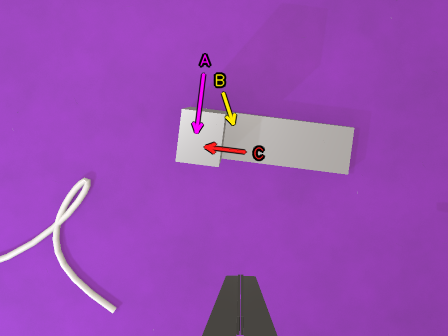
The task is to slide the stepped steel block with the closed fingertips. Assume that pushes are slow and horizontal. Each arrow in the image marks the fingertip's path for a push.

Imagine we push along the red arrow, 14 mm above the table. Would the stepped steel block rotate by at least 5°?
Yes
